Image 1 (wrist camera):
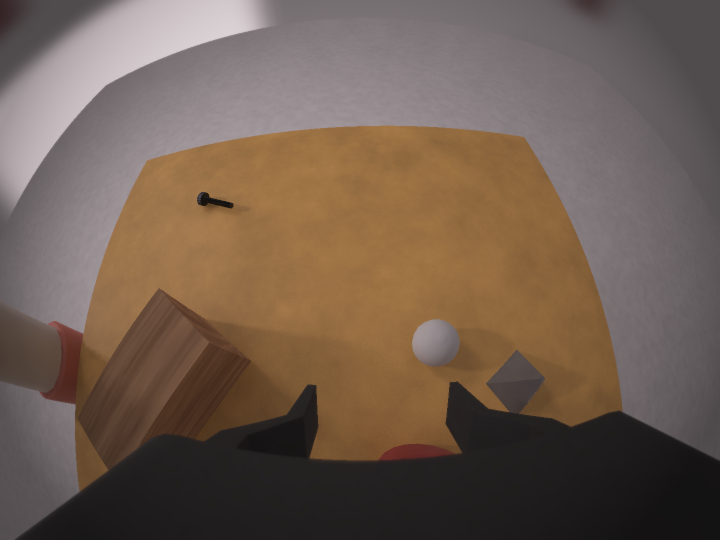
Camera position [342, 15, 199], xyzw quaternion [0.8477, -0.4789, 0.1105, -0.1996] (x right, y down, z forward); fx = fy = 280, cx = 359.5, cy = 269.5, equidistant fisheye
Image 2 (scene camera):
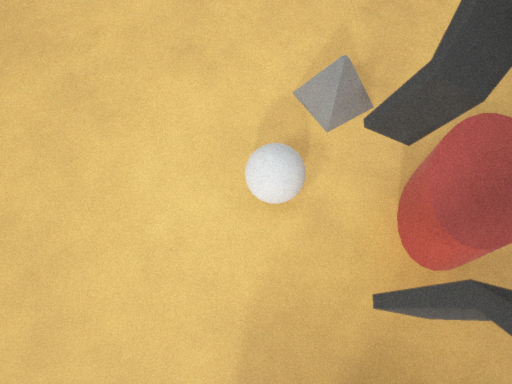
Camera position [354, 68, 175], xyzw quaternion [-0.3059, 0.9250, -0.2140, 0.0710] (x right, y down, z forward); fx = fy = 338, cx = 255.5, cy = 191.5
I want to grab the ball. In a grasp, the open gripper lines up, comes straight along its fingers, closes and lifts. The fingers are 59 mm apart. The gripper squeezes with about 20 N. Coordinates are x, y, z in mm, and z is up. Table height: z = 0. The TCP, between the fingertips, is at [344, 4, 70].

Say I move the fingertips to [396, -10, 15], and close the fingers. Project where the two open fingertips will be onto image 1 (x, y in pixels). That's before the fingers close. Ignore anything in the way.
[391, 348] and [474, 344]

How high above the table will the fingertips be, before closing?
15 mm

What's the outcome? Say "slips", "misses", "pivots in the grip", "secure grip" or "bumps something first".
secure grip
